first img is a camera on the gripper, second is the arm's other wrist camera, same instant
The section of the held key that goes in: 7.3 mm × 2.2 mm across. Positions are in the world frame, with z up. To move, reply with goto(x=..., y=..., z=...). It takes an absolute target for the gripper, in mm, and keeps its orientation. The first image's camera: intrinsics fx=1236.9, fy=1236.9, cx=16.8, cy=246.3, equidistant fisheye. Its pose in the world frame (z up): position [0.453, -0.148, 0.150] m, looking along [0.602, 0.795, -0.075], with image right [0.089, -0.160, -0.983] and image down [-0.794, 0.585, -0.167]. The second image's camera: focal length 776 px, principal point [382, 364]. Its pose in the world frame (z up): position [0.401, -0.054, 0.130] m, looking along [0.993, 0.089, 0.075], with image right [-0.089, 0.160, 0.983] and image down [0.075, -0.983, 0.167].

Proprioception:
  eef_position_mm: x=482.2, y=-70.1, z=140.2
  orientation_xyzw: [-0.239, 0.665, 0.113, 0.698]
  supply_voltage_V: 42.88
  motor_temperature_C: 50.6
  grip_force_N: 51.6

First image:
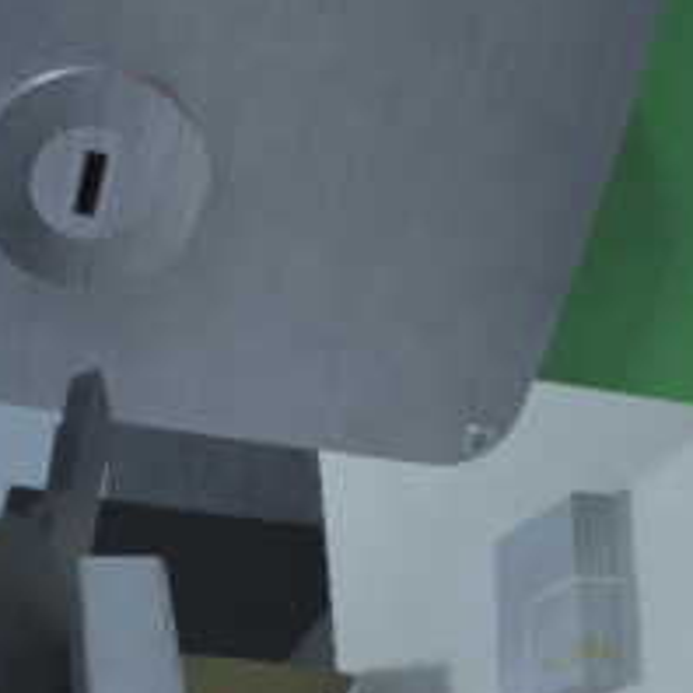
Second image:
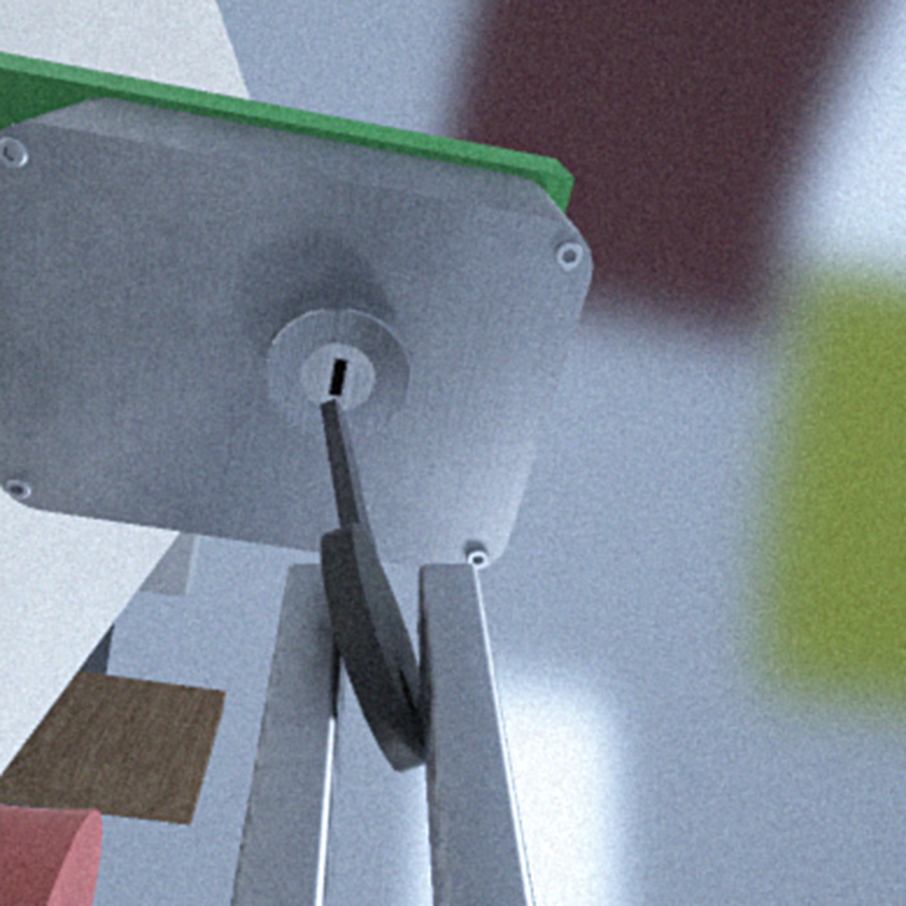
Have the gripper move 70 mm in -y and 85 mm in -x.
goto(x=397.2, y=-140.1, z=140.2)
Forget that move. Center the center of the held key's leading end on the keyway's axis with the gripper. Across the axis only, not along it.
goto(x=486.6, y=-77.7, z=140.5)
